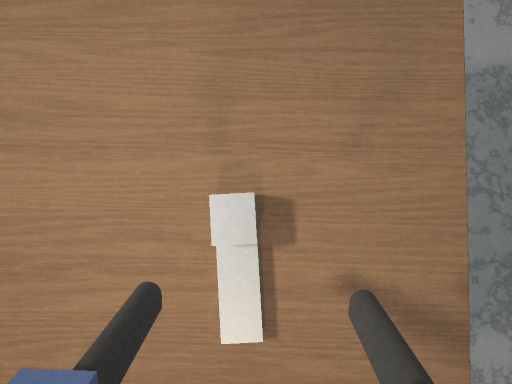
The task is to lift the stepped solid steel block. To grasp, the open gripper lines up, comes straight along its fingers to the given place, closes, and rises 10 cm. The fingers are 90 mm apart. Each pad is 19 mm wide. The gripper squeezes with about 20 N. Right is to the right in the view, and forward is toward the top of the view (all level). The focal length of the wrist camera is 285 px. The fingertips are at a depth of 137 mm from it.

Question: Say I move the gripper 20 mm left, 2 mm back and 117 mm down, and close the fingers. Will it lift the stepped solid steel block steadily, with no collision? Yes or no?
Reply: Yes

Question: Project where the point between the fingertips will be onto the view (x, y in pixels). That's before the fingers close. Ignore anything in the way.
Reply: (234, 260)

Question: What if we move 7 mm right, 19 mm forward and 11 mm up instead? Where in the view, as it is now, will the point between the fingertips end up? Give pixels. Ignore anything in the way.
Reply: (271, 268)
